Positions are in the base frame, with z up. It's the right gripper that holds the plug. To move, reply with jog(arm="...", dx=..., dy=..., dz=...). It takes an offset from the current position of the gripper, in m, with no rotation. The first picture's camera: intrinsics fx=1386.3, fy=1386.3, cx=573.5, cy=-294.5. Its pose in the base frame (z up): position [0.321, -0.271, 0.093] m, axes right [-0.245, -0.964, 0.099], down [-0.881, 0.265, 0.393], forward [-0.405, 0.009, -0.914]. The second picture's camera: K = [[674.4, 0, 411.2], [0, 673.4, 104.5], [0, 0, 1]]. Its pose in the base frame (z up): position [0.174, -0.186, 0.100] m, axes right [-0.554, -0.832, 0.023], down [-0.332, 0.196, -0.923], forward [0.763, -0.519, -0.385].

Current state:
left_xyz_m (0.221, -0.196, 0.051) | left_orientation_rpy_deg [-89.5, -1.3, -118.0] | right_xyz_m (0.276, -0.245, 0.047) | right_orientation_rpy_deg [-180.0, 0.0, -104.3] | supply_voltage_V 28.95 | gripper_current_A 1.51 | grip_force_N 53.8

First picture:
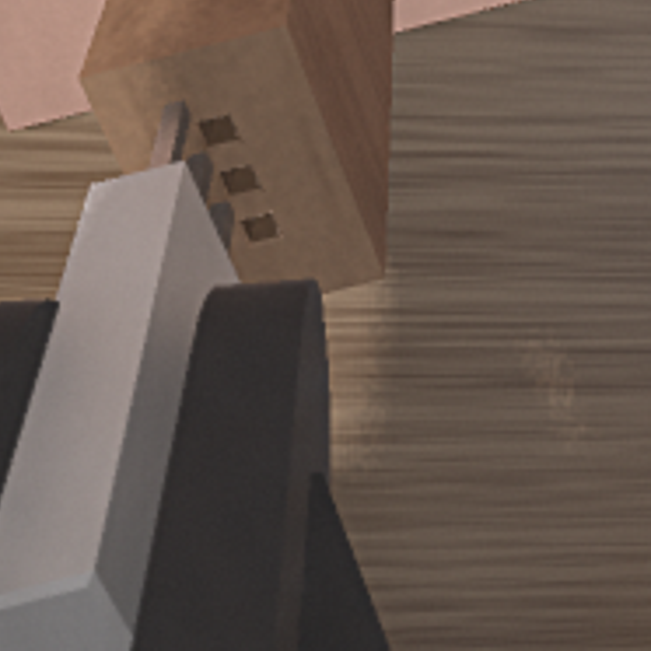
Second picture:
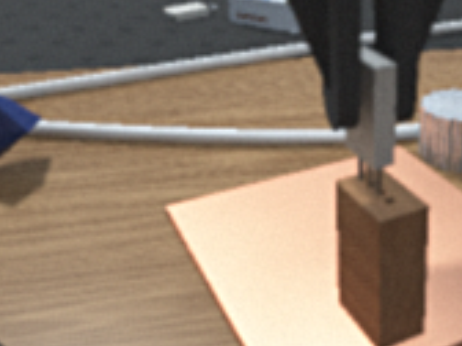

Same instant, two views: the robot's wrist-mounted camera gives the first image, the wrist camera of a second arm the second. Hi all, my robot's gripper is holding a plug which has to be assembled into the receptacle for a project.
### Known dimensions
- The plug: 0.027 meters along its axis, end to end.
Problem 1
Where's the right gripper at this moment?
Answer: (0.276, -0.245, 0.047)

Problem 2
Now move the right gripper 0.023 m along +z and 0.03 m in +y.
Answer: jog(arm="right", dx=0.000, dy=0.030, dz=0.023)
